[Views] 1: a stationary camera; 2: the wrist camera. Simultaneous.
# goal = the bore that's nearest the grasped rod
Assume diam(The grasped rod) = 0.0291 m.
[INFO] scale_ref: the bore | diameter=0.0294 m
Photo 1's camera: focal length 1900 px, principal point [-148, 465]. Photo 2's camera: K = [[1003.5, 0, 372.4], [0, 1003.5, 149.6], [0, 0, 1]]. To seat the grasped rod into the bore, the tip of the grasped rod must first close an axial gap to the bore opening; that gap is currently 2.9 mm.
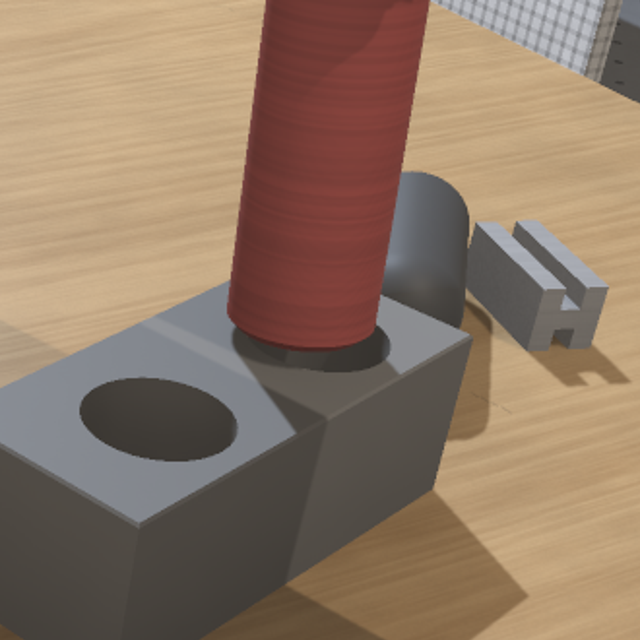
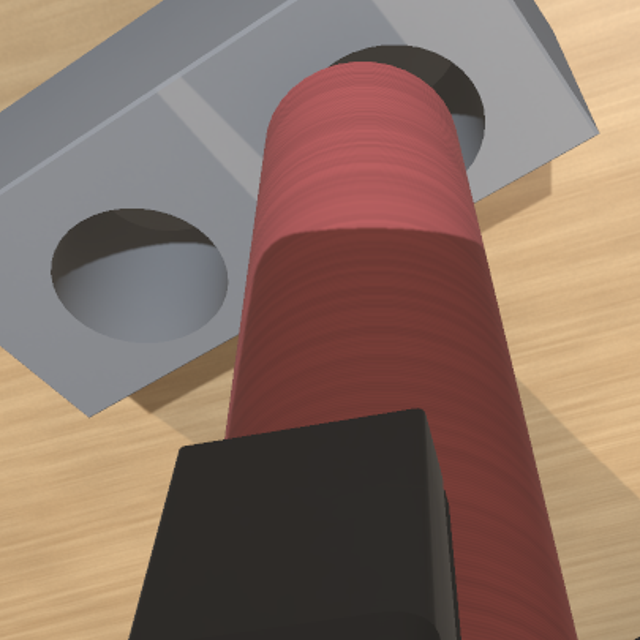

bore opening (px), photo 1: [316, 335]
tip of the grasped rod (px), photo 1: [298, 325]
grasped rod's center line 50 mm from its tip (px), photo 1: [335, 81]
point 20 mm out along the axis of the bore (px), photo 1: [336, 246]
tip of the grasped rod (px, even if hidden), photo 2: [361, 145]
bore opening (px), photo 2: [390, 129]
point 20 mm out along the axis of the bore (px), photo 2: [400, 205]
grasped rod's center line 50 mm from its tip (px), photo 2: [371, 356]
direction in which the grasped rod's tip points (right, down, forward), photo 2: [-0.03, -0.46, 0.89]
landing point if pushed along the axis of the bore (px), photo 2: [360, 135]
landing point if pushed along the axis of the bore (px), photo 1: [296, 338]
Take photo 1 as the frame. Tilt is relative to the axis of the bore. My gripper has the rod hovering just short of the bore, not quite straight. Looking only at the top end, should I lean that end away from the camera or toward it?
Toward the camera.
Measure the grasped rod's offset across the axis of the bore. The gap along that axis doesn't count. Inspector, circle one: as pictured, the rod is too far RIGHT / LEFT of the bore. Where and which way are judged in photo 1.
Left
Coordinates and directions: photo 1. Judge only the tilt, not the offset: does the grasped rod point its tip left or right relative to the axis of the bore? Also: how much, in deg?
right, 3 degrees
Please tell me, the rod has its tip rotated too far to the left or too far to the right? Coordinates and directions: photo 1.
Too far to the right.
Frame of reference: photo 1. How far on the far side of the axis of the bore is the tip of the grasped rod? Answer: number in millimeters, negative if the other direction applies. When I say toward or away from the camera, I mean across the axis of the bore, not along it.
-2.8
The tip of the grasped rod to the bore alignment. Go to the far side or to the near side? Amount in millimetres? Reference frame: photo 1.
far side, 2.8 mm
